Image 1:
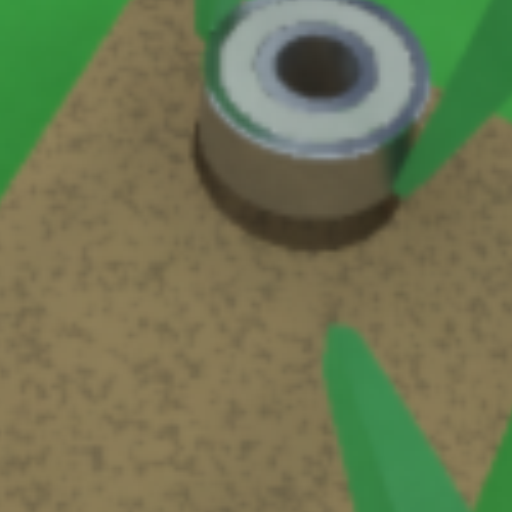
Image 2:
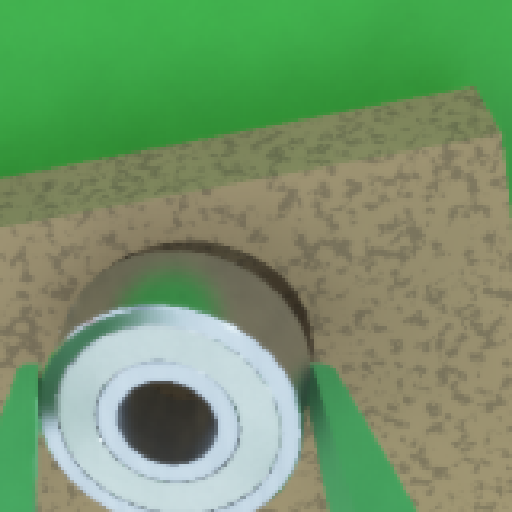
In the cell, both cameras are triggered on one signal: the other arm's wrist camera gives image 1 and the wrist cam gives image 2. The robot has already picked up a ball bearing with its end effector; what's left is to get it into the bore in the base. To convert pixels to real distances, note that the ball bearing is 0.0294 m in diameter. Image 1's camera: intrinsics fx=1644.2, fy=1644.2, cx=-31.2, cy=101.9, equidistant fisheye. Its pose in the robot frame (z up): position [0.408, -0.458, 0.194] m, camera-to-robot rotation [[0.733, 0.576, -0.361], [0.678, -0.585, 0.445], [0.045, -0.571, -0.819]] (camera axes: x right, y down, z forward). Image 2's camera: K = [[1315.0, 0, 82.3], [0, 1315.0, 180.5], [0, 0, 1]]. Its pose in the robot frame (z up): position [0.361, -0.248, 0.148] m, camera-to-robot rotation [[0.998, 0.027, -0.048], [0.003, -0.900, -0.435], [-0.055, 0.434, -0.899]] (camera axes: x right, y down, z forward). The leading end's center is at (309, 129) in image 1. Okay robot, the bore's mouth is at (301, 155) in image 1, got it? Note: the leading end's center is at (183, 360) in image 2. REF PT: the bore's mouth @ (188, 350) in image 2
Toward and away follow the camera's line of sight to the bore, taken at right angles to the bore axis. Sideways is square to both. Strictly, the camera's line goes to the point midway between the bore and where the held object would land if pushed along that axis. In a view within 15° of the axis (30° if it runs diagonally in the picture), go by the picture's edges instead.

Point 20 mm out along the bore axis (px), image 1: (334, 67)
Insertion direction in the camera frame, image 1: [-0.04, 0.57, 0.82]
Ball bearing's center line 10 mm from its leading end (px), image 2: (170, 410)
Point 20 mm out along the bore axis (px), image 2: (191, 453)
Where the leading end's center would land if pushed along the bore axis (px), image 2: (183, 341)
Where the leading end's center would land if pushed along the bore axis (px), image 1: (302, 147)
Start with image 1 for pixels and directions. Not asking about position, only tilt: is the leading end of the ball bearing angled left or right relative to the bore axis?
Right
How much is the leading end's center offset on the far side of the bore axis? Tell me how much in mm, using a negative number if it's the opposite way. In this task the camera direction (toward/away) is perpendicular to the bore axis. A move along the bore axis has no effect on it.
1
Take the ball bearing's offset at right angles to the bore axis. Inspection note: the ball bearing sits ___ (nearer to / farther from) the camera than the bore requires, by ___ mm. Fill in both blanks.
Farther from, 1 mm
